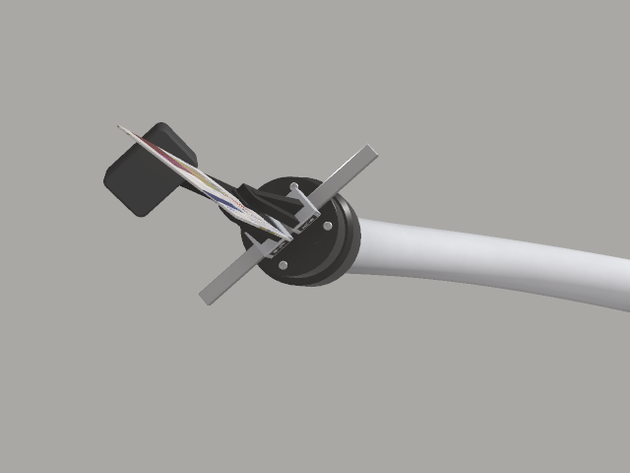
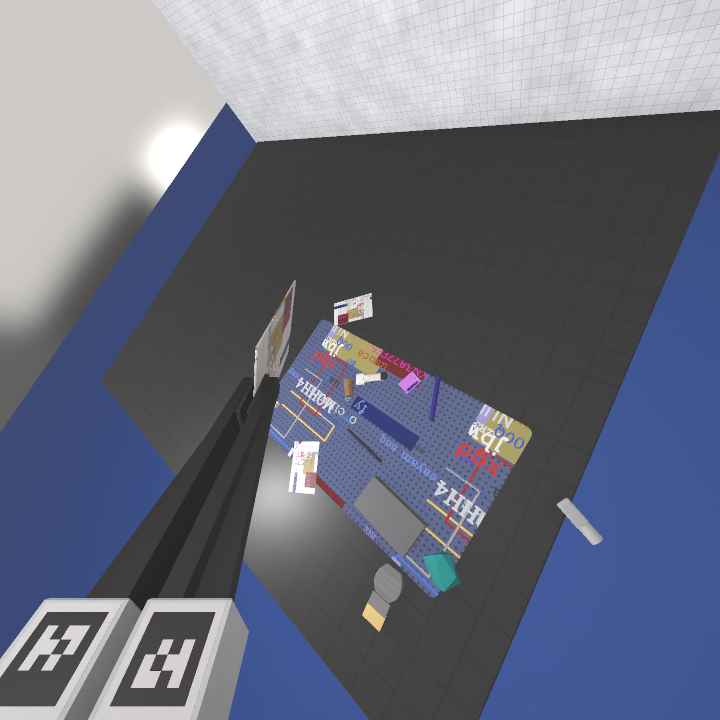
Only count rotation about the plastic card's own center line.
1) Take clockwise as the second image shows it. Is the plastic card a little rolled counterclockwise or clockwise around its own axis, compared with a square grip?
clockwise
